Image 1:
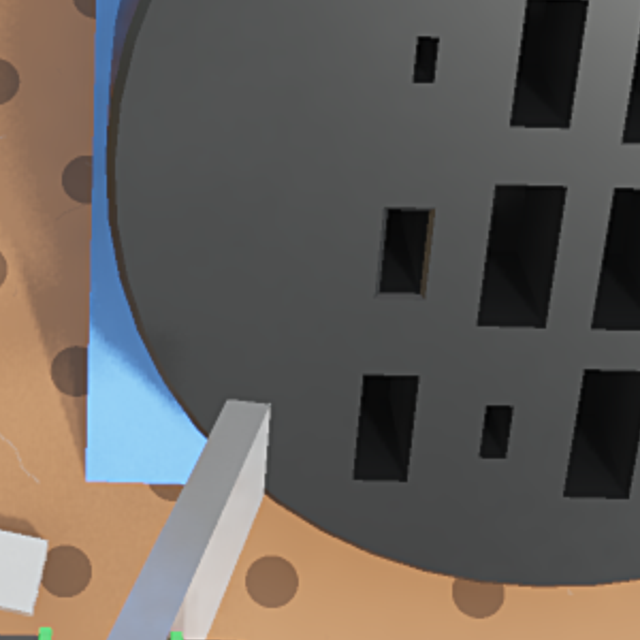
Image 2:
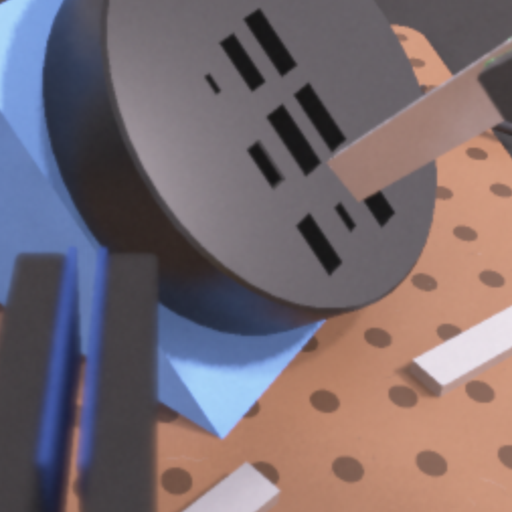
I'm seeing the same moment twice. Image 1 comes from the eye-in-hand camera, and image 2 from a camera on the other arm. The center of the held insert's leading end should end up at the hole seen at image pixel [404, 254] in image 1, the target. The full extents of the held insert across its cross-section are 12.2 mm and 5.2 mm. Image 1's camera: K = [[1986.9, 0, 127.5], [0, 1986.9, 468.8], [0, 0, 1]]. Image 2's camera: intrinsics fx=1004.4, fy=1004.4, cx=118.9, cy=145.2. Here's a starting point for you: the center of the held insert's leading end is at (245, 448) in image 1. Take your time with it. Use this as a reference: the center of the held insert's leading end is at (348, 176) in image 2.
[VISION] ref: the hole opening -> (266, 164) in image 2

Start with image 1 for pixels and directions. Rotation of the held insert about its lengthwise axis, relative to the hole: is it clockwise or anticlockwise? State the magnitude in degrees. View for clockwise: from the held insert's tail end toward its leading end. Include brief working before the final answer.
Across its leading end, its midline runs from (224, 445) to (266, 450)
Matched to the hole, that would run from (224, 445) to (266, 450)
So it's rolled about 0°
Final answer: 0 deg

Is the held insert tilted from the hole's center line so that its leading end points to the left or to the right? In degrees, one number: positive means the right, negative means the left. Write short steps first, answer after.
Leading end at (245, 448)
30 mm back along its center line: (200, 548)
If it were straight, that would be at (256, 586)
The difference has a component of 48.3 px to the left
At about 9.14 px/mm, that's 48.3 / 9.14 = 5.3 mm
Its tail end leans asin(5.3 / 30) = 10° that way, so its leading end points to the right
Final answer: 10

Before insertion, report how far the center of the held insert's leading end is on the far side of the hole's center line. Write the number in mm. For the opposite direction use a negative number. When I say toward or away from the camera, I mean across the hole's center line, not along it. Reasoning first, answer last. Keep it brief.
Image 1: leading end at (245, 448), hole at (404, 254)
Image 2: leading end at (348, 176), hole at (266, 164)
Let g be the gap along the axis, d the offset away from image 1's camera, and s the offset to the right in image 1
s ≈ -24.4 mm
In image 1 it looks 17.8 mm out along the axis: 0.43 g + 0.9 d + 0.09 s = 17.8
In image 2 it looks 16.5 mm out along the axis: 0.74 g + 0.26 d + 0.62 s = 16.5
Solving: g = 42.0 mm, d = 2.2 mm
Final answer: 2.2

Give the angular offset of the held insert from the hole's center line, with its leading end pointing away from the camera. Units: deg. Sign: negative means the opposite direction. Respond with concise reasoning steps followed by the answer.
Leading end at (245, 448)
30 mm back along its center line: (200, 548)
If it were straight, that would be at (256, 586)
The difference has a component of 41.4 px nearer to the camera
At about 7.64 px/mm, that's 41.4 / 7.64 = 5.4 mm
Its tail end leans asin(5.4 / 30) = 10° that way, so its leading end points further from the camera
Final answer: 10

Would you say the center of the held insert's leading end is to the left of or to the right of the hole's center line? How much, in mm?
24.4 mm left

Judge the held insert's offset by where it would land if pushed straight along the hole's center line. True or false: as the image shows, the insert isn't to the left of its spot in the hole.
False
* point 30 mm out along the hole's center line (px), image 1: (430, 354)
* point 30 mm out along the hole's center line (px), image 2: (341, 127)
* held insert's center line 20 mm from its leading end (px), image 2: (396, 147)
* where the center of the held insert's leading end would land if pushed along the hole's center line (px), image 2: (237, 225)
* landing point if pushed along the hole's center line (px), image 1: (233, 297)

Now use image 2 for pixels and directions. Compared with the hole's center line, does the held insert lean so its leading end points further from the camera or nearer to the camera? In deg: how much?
14 deg further

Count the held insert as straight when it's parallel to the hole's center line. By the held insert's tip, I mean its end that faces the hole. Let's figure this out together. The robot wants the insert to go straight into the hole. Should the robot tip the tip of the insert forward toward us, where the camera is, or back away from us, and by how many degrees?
Forward toward us, 14 degrees.
